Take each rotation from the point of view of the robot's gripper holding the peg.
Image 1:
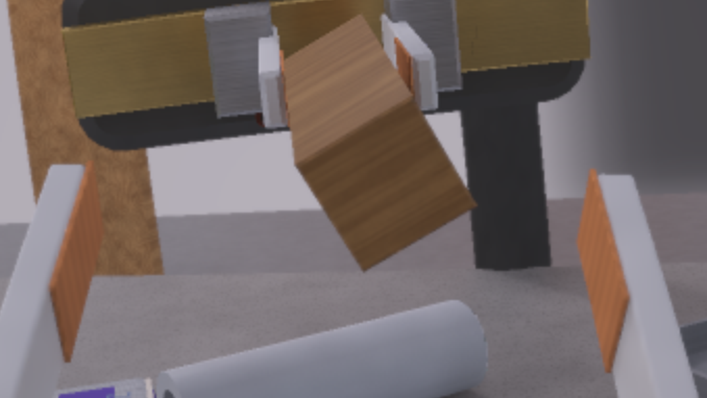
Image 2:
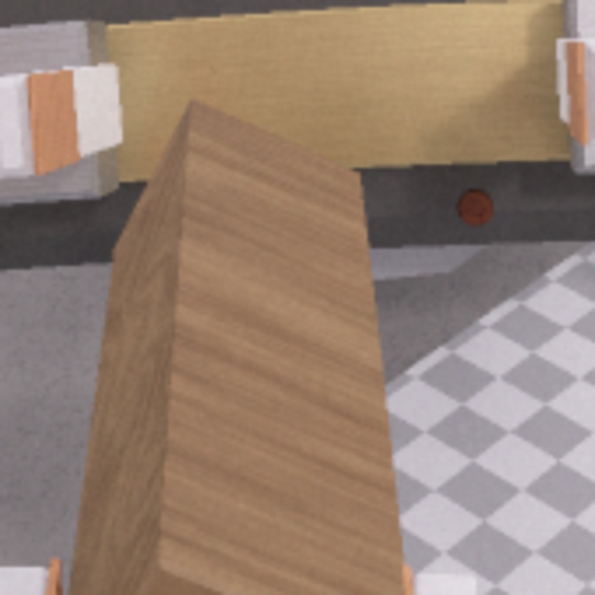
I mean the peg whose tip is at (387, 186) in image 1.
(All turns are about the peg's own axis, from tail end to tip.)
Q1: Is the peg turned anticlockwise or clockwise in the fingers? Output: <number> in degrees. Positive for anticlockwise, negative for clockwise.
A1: -25
